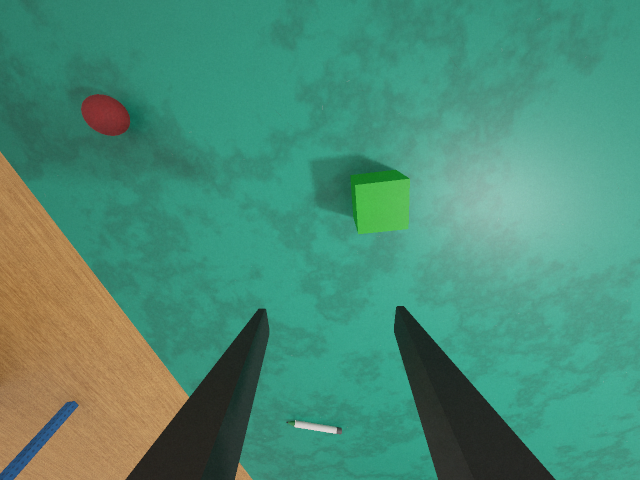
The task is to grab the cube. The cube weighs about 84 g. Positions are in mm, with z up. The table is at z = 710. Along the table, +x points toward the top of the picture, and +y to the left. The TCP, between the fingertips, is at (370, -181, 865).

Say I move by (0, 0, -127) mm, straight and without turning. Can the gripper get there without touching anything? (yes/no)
no

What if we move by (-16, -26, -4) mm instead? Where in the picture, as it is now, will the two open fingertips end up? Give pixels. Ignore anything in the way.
(318, 337) and (437, 336)

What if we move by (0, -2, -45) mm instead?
(284, 273) and (380, 270)

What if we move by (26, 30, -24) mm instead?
(219, 254) and (335, 251)

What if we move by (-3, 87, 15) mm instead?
(83, 344) and (218, 342)

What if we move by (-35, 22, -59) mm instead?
(259, 300) and (342, 299)

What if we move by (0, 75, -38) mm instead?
(169, 277) and (266, 275)

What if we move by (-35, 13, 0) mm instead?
(250, 365) and (364, 364)

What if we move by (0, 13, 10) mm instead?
(237, 334) and (373, 332)
